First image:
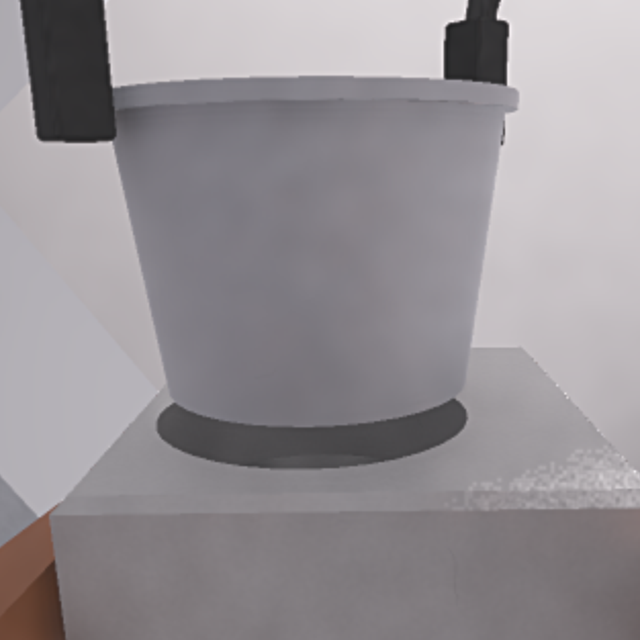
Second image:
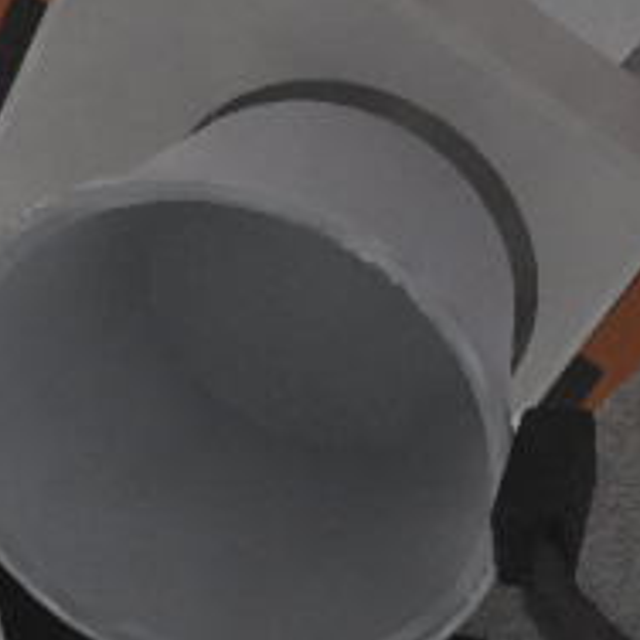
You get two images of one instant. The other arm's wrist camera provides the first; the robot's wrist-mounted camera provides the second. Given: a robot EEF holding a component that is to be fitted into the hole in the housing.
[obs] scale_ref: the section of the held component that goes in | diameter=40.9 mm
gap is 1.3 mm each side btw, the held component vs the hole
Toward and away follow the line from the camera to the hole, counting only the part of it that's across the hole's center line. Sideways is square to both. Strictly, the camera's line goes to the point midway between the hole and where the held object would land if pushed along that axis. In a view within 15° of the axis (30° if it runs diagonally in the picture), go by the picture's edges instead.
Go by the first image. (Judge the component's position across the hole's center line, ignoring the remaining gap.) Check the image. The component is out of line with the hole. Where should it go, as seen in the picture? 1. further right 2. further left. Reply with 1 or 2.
2

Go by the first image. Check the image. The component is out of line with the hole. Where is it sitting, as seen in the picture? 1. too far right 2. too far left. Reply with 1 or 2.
1

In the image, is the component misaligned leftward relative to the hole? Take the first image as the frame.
No
